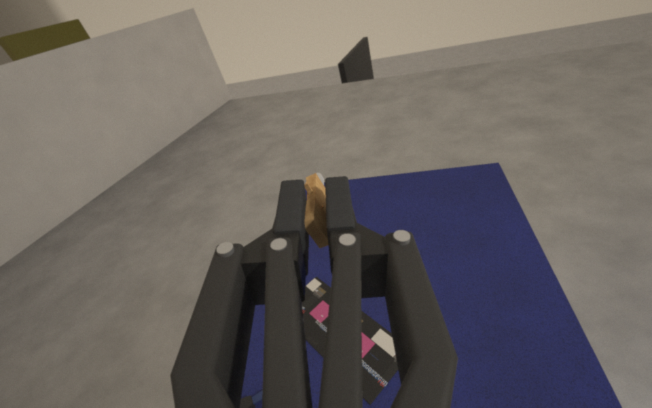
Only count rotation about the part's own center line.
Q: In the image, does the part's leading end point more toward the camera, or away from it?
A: Away

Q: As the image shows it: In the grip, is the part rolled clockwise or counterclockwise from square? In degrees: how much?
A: Counterclockwise, 23.1 deg

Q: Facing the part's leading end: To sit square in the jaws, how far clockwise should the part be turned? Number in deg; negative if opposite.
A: -23.1
